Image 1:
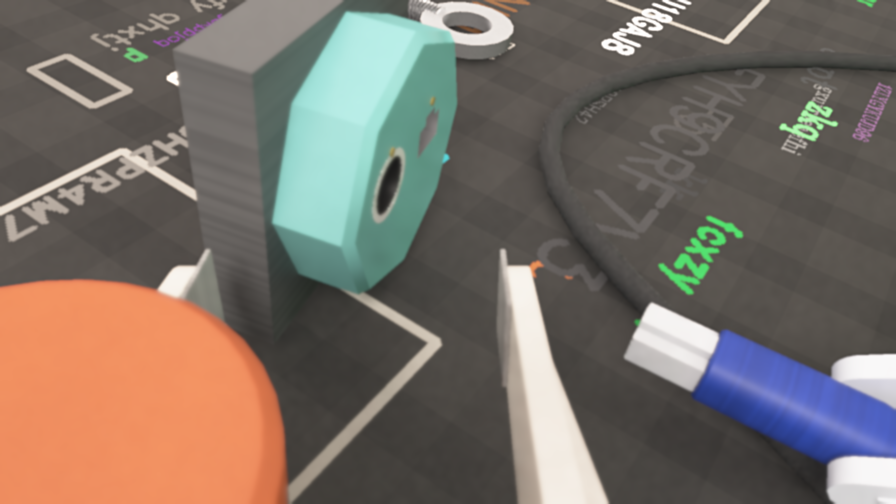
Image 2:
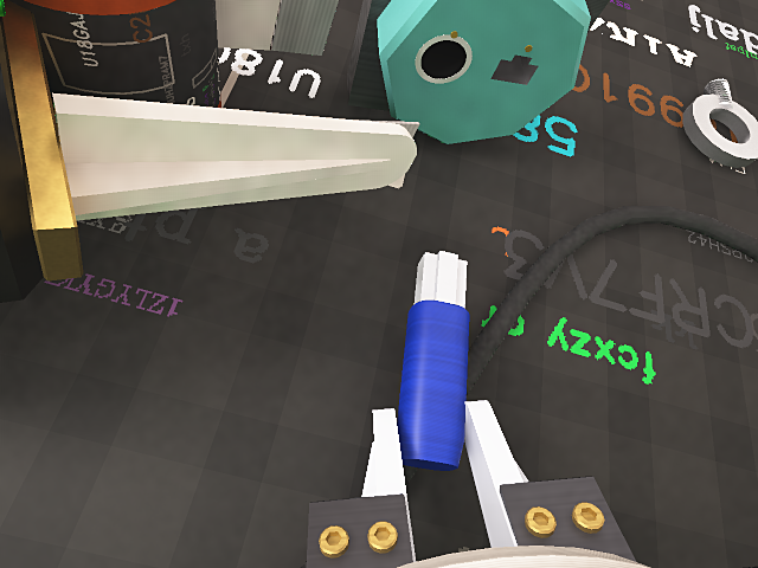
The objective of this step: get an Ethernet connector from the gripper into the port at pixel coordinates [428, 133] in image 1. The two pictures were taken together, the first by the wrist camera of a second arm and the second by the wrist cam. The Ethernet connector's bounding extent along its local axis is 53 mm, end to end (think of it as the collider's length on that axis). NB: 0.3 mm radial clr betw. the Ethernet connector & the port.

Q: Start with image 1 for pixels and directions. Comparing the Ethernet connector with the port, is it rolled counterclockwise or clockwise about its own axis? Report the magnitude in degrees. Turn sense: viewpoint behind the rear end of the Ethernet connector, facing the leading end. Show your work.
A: Across its leading end, its midline runs from (628, 347) to (646, 312)
Matched to the port, that would run from (628, 347) to (645, 313)
So it's rolled about 1° counterclockwise
Answer: 1 degree counterclockwise
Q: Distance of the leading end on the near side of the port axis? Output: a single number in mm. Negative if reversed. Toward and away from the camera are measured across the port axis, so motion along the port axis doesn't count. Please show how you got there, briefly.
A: Image 1: leading end at (637, 330), port at (428, 133)
Image 2: leading end at (442, 262), port at (514, 72)
Let g be the gap along the axis, d the offset away from image 1's camera, and s the offset downward in image 1
s ≈ 27.1 mm
In image 1 it looks 53.5 mm out along the axis: 0.97 g + 0.26 d - 0.02 s = 53.5
In image 2 it looks 39.6 mm out along the axis: 0.69 g + 0.7 d + 0.18 s = 39.6
Solving: g = 57.6 mm, d = -7.2 mm
Answer: 7.2
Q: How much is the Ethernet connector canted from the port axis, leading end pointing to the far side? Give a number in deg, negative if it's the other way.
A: 7
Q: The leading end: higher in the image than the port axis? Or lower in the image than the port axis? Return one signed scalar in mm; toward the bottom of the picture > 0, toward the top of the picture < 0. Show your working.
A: Leading end at (637, 330), port at (428, 133)
Gap along the axis ≈ 57.9 mm
Pushed straight in, it lands at (384, 243)
Its miss has a component of 118.9 px toward the bottom of the picture
Scale that way ≈ 4.39 px/mm
Offset = 118.9 / 4.39 = 27.1 mm
Answer: 27.1
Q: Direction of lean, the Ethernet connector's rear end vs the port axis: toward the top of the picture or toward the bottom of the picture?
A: Down
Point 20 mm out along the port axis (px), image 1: (510, 158)
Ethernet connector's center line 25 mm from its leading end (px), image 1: (755, 385)
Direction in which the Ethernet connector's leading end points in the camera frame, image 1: [-0.86, -0.41, 0.30]
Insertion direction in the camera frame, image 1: [-0.93, -0.31, 0.19]
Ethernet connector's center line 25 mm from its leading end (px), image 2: (435, 348)
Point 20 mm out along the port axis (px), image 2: (525, 123)
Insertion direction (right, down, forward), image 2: [-0.04, -0.90, 0.42]
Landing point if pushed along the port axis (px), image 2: (424, 102)
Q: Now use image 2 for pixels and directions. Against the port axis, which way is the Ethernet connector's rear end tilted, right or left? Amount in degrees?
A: 8 degrees left
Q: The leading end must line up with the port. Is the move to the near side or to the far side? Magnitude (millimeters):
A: 2.9 mm to the near side
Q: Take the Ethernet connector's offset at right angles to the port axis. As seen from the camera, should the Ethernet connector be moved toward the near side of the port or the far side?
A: near
